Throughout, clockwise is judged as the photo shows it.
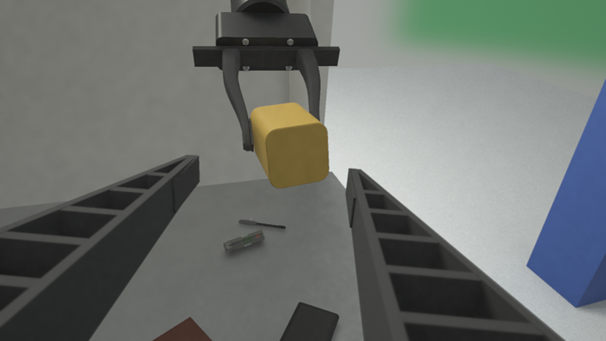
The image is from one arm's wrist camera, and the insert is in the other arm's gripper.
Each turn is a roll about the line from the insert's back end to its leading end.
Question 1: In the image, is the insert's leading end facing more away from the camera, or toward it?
toward
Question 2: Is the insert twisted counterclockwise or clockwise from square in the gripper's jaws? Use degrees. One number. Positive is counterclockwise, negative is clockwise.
5
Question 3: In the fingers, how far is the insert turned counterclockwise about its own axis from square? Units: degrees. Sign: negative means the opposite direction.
5
